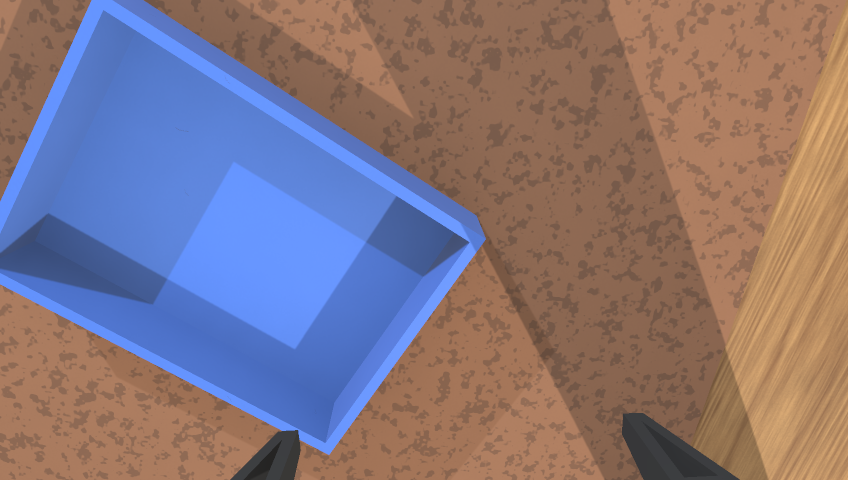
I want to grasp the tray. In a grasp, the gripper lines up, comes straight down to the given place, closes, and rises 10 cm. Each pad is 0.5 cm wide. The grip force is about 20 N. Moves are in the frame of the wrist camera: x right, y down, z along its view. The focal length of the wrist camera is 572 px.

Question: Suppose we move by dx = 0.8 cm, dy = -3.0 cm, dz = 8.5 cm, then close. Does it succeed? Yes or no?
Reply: No

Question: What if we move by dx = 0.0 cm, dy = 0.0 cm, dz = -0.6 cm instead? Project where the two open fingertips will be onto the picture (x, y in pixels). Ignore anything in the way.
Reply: [292, 451] and [633, 434]

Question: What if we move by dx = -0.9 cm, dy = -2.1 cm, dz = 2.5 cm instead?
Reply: [286, 313] and [549, 300]
